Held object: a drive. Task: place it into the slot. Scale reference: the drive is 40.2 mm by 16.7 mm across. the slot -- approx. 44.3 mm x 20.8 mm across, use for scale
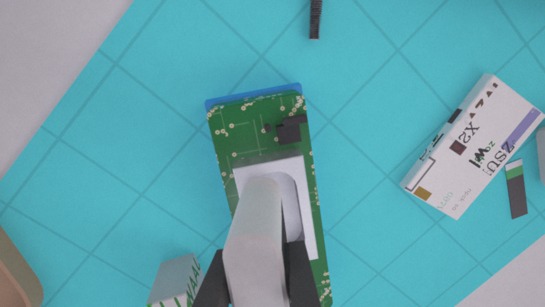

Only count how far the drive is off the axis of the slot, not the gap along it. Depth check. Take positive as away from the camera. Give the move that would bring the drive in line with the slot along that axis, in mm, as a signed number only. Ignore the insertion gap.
+1

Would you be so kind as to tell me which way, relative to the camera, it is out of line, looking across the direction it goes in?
Toward the camera

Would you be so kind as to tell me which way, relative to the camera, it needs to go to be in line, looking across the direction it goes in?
Away from the camera

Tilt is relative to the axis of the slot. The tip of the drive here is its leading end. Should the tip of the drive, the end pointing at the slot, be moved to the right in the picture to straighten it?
No

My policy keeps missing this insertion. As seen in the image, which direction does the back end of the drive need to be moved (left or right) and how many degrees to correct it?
Right, 6 degrees

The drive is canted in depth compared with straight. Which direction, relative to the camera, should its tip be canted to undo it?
Toward the camera

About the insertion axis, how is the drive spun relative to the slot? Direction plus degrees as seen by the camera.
CW 2°

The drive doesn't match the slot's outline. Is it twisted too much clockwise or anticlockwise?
clockwise

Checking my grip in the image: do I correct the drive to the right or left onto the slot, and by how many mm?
Right, 6 mm

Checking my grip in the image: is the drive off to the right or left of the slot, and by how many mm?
Left, 6 mm

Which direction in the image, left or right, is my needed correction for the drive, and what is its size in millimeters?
Right, 6 mm
